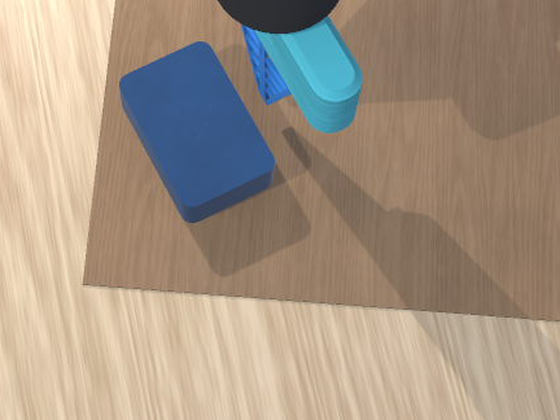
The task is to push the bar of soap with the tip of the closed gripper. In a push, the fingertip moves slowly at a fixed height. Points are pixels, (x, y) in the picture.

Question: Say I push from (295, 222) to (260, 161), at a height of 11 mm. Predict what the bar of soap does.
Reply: It slides, and turns counterclockwise by about 10° (seen from above).

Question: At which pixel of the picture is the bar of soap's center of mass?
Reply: (196, 131)

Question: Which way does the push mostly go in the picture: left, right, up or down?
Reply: up
